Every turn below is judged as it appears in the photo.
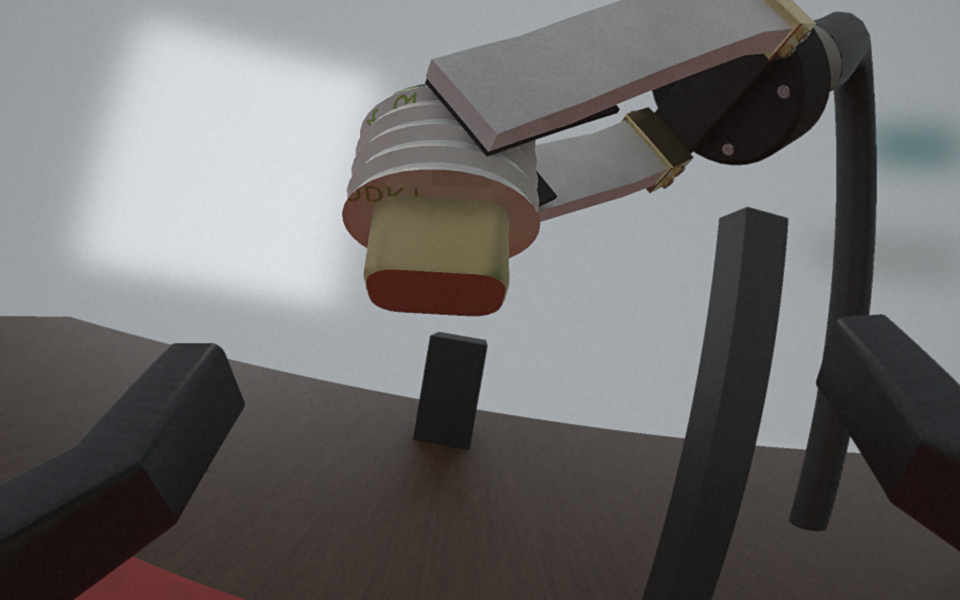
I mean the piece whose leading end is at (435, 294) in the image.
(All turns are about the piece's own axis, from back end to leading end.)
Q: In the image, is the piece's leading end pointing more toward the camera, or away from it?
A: Toward
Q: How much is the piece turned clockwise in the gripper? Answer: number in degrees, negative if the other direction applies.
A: -13.0
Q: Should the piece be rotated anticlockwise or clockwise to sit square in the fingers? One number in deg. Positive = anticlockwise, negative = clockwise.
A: -13.0
